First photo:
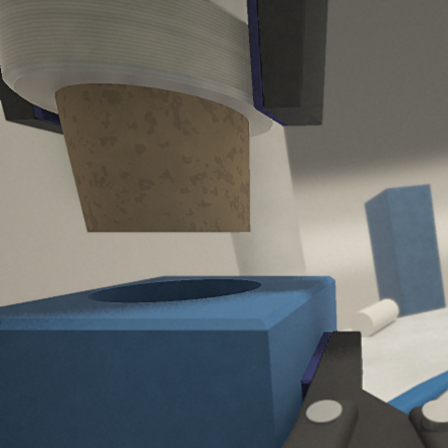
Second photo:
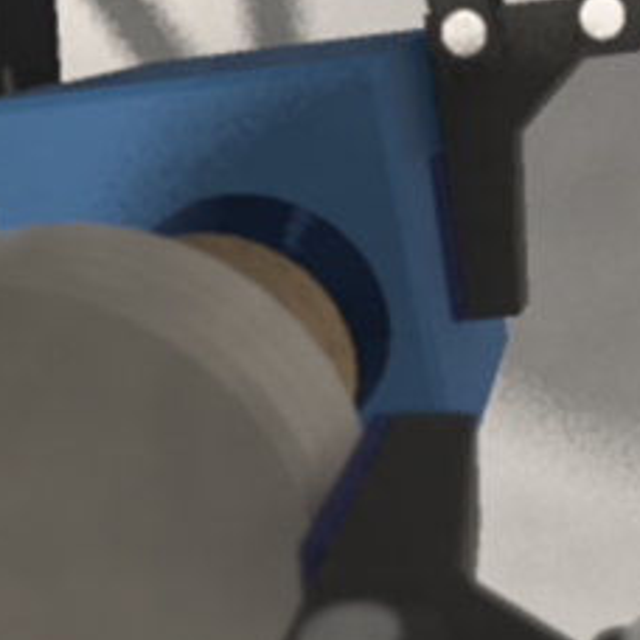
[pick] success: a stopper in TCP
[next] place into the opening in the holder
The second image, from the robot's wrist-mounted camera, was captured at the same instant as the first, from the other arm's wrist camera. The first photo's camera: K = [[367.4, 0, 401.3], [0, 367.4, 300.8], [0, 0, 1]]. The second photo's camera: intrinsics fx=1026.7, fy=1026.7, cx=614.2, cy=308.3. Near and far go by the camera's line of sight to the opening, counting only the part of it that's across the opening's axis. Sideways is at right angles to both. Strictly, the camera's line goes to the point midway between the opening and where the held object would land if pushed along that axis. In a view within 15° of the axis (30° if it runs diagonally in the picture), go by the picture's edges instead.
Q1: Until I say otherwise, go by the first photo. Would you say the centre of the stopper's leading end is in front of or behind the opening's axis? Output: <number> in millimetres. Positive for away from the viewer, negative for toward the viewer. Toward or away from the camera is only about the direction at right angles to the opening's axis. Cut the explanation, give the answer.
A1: 0

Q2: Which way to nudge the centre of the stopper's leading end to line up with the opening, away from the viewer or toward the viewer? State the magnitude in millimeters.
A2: 0 mm
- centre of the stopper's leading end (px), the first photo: x=176, y=232
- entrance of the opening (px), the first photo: x=183, y=288
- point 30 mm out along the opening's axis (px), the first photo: x=164, y=122
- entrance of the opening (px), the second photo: x=257, y=324
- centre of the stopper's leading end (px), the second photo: x=221, y=364
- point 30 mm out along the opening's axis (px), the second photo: x=126, y=454
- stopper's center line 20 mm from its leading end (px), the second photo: x=124, y=460
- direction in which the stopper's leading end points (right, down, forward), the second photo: [0.01, -0.32, 0.95]
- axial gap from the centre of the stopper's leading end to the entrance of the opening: 11 mm
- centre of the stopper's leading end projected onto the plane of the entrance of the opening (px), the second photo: x=259, y=325
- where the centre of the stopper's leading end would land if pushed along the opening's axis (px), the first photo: x=183, y=288
